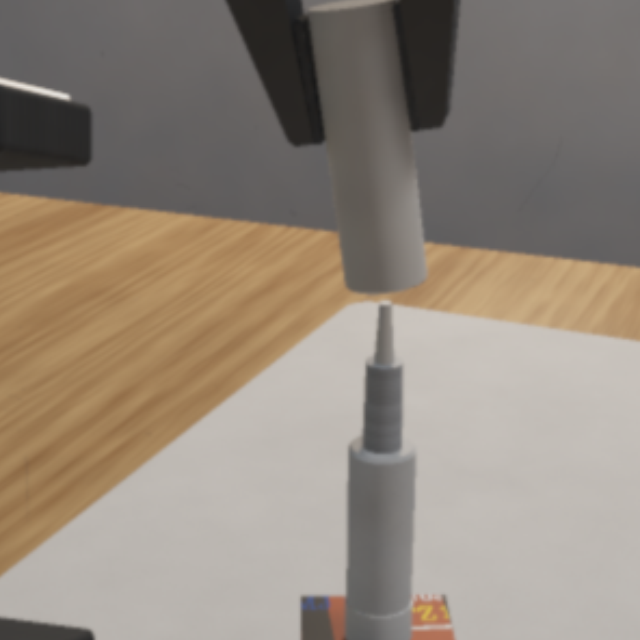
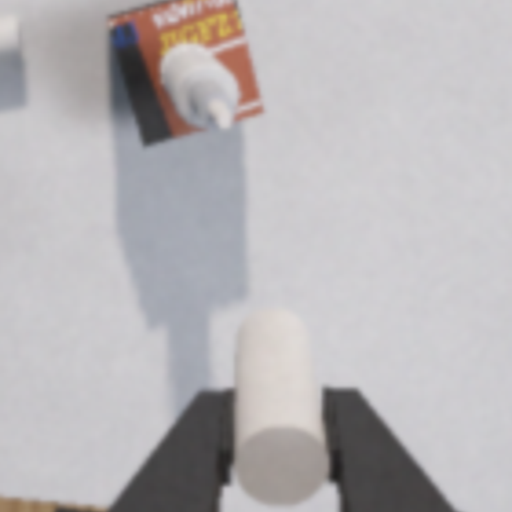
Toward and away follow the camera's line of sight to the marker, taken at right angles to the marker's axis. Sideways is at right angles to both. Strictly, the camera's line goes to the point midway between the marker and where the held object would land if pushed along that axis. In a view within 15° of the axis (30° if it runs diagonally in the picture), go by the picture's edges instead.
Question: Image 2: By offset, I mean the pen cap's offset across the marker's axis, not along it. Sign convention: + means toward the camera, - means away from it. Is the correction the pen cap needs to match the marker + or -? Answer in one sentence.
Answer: The correction is +.
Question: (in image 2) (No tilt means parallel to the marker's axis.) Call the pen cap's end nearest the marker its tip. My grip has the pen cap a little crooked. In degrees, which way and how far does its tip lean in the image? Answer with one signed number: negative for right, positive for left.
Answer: -7°
